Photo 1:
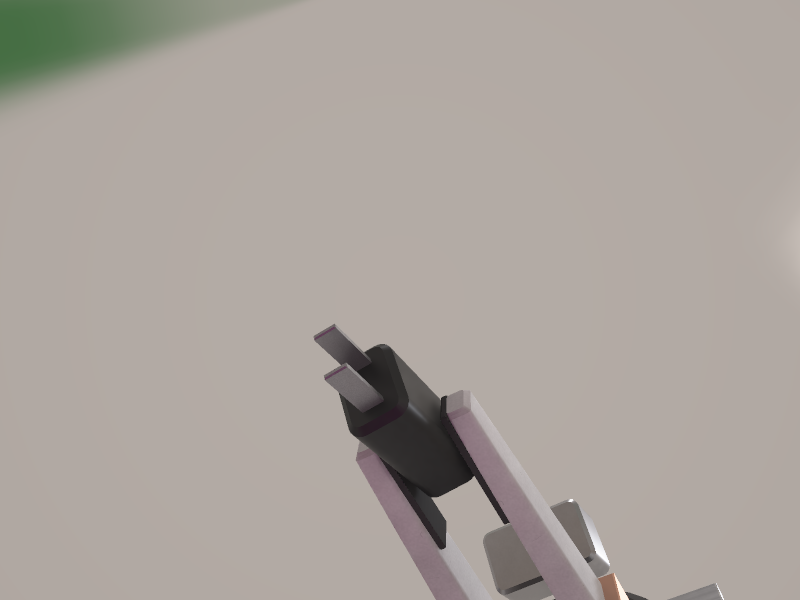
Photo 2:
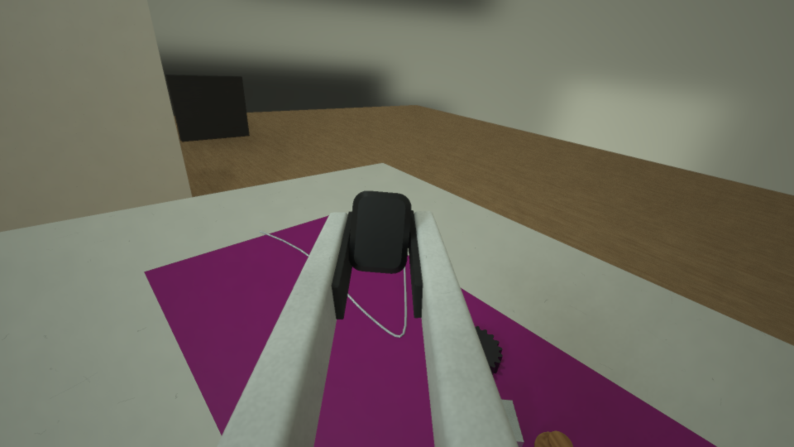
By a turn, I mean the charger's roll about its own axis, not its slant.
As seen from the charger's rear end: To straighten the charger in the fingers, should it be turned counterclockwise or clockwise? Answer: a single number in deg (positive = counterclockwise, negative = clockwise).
6

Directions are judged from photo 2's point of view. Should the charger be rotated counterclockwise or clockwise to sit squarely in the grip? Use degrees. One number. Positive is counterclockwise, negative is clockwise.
6

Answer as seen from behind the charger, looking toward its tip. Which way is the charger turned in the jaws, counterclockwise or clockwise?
Clockwise

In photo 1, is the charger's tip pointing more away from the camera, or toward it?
Toward
